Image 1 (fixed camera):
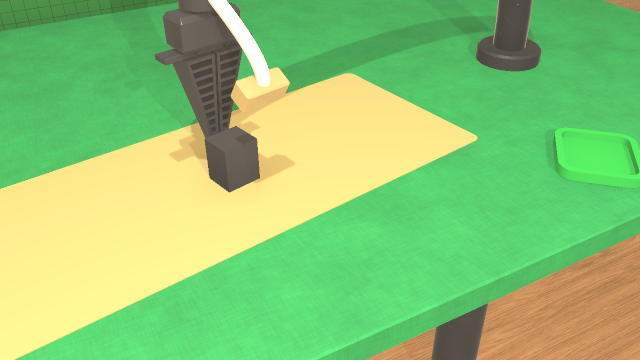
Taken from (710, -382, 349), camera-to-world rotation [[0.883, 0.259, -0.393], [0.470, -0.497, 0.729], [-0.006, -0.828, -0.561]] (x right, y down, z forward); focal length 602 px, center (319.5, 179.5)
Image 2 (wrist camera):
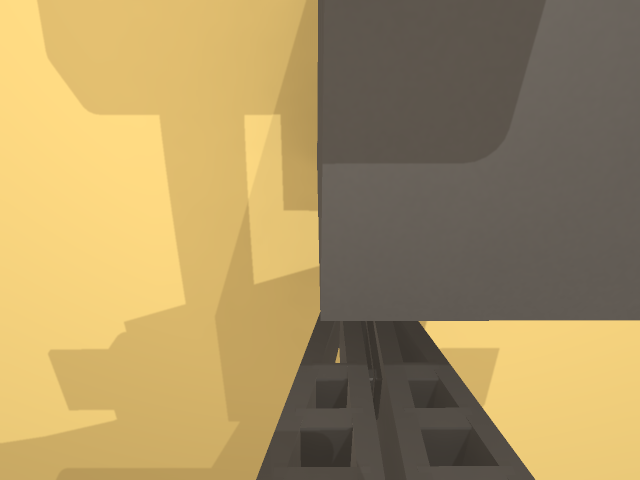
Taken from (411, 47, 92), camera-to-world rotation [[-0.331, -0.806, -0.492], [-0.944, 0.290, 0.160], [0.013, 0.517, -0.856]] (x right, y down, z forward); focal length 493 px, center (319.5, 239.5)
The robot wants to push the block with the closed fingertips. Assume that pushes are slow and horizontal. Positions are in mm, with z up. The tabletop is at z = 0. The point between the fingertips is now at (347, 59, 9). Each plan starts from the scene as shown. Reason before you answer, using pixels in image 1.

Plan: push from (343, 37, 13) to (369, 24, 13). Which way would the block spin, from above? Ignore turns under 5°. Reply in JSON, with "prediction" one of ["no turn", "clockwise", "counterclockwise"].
Center of mass: (232, 158)
Path: (202, 156) to (215, 168)
Looking along the push, its line passes 16 mm right of the center of mass.
Pushing on the right turns it counterclockwise.
Answer: {"prediction": "counterclockwise"}

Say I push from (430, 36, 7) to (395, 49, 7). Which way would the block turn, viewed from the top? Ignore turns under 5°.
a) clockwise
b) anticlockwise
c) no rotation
Center of mass: (232, 158)
Path: (271, 182) to (249, 167)
Looking along the push, its line passes 17 mm right of the center of mass.
Pushing on the right turns it counterclockwise.
Answer: b
